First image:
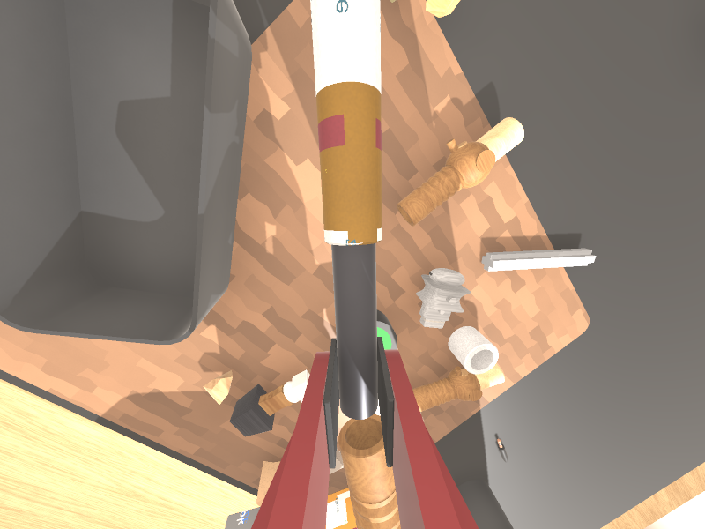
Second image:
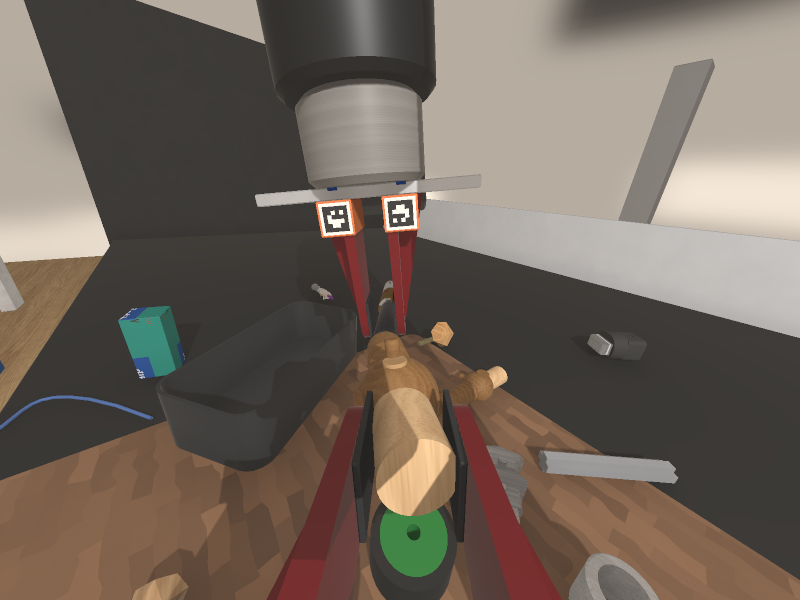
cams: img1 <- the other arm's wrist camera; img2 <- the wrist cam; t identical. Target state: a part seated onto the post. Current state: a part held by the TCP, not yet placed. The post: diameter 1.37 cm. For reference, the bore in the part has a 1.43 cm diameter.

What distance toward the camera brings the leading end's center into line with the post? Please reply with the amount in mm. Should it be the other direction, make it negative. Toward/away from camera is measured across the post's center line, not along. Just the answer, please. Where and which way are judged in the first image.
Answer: 0
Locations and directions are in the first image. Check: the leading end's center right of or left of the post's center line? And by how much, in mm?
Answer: Right, 2 mm
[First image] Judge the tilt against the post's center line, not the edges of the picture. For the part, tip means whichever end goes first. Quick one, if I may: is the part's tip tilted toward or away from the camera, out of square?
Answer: Away
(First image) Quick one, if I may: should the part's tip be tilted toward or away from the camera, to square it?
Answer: Toward
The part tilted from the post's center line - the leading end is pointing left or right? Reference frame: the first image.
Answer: Left
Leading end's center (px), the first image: [364, 432]
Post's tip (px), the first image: [358, 403]
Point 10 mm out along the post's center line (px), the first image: [359, 426]
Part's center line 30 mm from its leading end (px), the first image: [379, 504]
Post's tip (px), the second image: [383, 340]
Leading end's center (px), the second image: [385, 348]
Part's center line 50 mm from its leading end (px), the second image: [396, 393]
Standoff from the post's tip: 12 mm
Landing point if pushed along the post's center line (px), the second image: [386, 339]
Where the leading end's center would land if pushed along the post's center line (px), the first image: [363, 404]
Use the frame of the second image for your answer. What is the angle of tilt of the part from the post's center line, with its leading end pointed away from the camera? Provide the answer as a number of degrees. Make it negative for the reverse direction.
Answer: 9
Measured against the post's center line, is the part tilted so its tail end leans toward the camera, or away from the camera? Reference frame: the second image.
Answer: Toward
